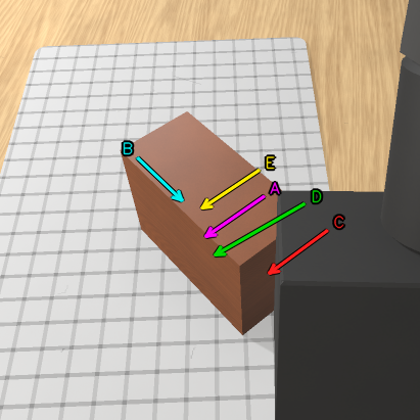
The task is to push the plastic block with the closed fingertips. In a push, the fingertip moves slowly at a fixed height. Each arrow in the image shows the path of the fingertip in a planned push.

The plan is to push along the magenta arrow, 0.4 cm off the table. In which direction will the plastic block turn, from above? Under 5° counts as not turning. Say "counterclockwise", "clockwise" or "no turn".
counterclockwise
